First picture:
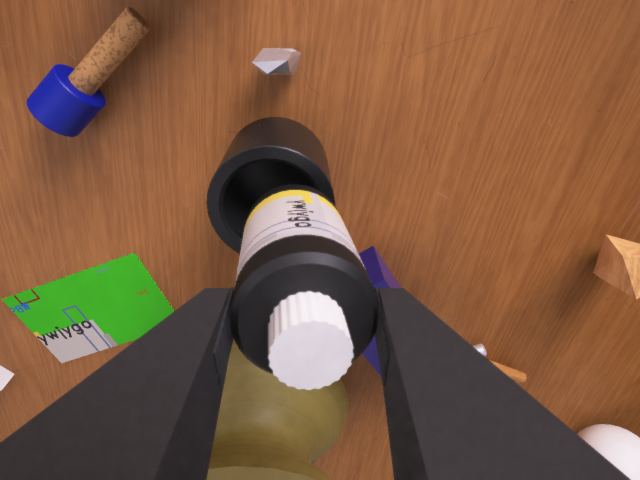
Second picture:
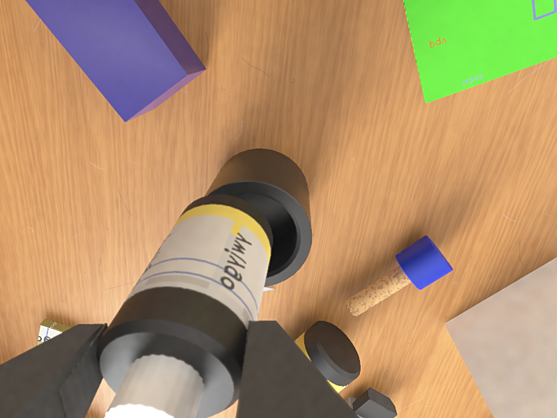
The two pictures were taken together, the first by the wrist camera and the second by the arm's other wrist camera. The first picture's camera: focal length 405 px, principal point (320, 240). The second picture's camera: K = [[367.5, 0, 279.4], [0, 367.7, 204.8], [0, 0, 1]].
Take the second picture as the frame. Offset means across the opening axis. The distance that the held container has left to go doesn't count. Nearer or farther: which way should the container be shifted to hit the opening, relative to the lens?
Farther
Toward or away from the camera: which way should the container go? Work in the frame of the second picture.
Away from the camera
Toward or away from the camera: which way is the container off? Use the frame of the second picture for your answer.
Toward the camera
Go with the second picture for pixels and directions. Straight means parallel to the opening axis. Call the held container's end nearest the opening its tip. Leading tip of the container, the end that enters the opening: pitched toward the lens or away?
Toward the lens
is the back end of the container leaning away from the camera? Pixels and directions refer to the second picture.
yes
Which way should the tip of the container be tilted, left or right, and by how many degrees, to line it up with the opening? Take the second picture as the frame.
Left, 2 degrees
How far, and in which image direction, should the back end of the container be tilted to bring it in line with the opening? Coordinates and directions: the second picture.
2° to the right
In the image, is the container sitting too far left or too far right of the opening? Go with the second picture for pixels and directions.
Left
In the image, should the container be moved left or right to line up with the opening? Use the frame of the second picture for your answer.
Right
